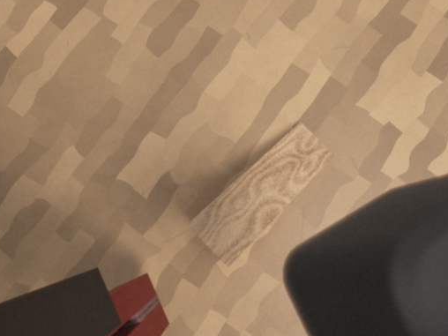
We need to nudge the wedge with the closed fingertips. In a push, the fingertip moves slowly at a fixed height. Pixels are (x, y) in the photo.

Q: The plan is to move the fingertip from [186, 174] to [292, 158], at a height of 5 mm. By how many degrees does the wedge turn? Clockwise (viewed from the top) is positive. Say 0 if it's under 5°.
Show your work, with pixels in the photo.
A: In the photo, it goes mostly right.
The center of mass is at [251, 203].
The push's line passes above the center of mass.
Pushing right, above the center of mass, turns it clockwise.
Answer: 27
